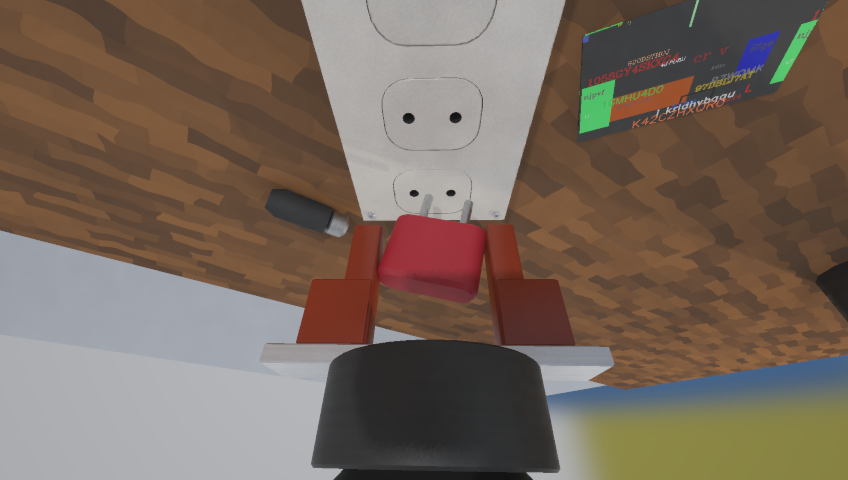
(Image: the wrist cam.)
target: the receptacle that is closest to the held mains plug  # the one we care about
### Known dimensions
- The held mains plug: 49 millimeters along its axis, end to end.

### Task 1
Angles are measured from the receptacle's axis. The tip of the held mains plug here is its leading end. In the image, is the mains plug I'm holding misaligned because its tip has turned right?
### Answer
Yes
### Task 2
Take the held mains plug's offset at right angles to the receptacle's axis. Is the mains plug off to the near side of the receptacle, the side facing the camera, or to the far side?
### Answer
near
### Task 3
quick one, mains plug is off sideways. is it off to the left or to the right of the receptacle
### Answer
to the right
